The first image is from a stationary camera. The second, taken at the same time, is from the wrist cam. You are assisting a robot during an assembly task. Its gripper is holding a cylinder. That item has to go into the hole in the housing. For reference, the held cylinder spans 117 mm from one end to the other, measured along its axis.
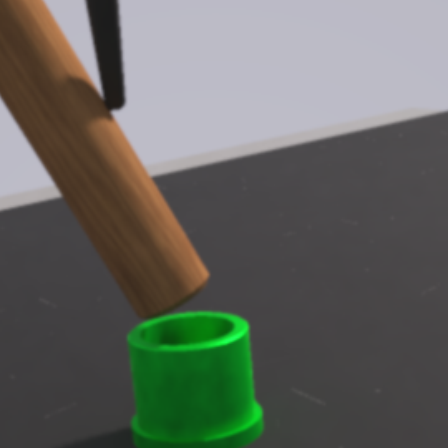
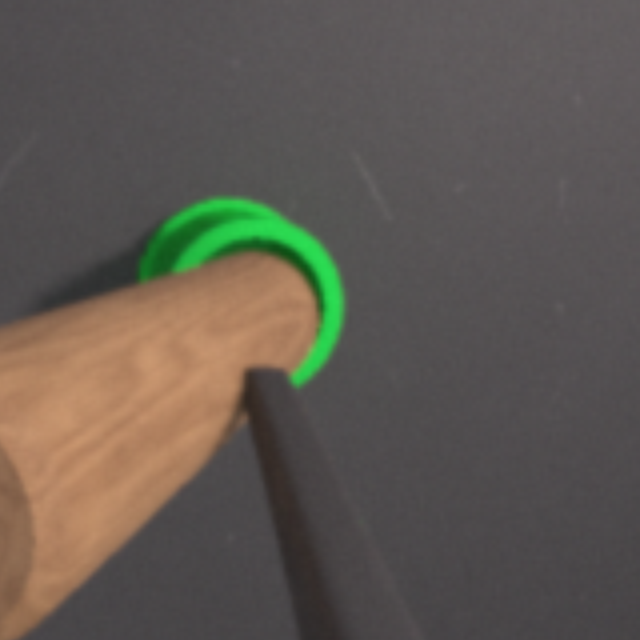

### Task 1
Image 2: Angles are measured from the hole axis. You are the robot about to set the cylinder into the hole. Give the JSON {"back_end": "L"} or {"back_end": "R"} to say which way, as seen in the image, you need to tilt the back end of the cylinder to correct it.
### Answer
{"back_end": "R"}

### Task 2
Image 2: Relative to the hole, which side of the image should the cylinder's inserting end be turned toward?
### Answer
Left

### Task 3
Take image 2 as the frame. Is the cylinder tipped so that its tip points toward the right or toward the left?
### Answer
Its tip points toward the right.

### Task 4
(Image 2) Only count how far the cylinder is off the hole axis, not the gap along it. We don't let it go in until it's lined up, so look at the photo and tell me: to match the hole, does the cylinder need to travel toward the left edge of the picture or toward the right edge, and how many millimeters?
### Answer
Toward the right edge, 2 mm

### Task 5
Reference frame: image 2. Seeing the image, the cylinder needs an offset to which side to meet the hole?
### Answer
The right
